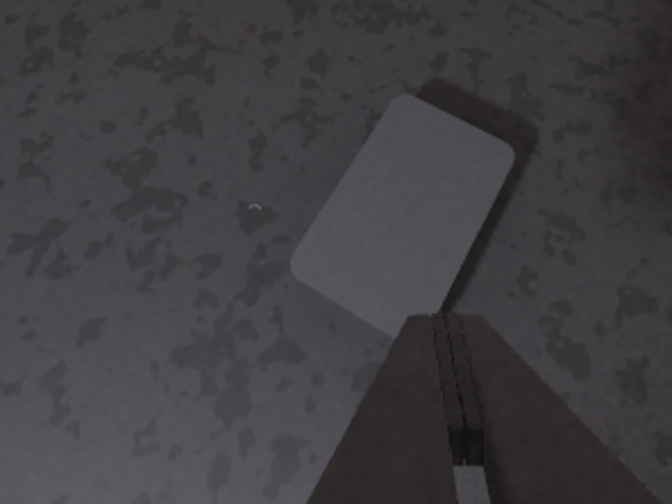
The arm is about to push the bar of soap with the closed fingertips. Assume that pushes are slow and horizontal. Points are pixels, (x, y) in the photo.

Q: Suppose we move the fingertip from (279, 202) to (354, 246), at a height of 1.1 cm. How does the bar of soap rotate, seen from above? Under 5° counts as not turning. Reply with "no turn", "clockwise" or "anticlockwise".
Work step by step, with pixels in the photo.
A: In the photo, it goes mostly right.
The center of mass is at (407, 217).
The push's line passes below the center of mass.
Pushing right, below the center of mass, turns it counterclockwise.
Answer: anticlockwise
